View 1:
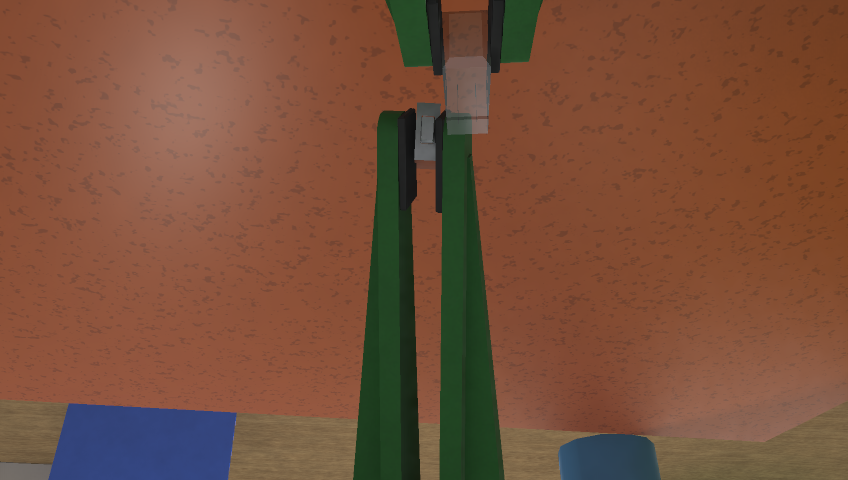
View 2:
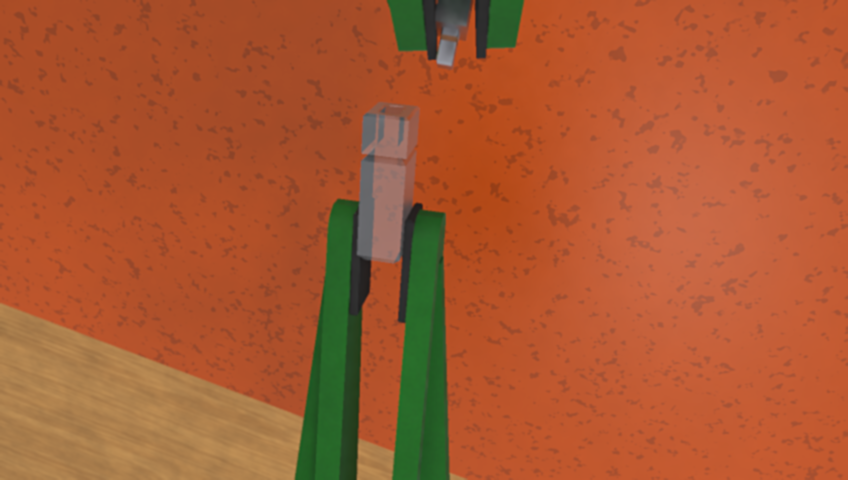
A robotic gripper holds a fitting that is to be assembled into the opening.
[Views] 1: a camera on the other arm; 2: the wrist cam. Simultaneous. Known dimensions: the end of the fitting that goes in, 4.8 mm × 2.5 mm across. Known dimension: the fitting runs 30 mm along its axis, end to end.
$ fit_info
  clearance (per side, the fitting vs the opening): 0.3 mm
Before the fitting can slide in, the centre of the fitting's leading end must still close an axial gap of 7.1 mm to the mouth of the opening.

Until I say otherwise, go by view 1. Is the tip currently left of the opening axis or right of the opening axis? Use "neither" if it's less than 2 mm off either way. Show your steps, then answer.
Tip at (427, 128), opening at (467, 110)
Gap along the axis ≈ 7.1 mm
Pushed straight in, it lands at (425, 111)
Its miss has a component of 41.9 px left
Scale that way ≈ 5.74 px/mm
Offset = 41.9 / 5.74 = 7.3 mm
Answer: Left

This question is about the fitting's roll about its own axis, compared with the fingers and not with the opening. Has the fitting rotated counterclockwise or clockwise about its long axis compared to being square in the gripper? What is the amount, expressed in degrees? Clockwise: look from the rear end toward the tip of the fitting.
Clockwise, 1 deg

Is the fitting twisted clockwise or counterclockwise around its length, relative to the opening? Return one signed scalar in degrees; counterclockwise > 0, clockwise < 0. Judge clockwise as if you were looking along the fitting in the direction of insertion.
4

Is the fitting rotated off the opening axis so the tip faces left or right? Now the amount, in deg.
Right, 2 deg

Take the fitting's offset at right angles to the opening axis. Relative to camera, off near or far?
Far

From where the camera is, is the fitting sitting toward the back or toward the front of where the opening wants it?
back

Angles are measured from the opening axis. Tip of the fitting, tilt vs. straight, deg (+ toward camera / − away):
18°

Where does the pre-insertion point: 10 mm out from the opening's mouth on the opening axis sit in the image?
(467, 134)

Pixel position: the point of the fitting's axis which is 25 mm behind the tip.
(427, 142)

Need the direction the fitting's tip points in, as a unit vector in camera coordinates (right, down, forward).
[-0.01, 0.04, -1.00]

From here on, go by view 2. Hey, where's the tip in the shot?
(444, 66)

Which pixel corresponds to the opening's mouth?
(392, 109)

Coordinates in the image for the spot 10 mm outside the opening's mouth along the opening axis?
(396, 41)

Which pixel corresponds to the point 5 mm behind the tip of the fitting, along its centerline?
(450, 32)

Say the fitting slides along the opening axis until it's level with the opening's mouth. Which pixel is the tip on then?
(440, 114)

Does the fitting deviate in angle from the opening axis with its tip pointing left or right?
Left

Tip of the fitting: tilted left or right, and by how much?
Left by 6°
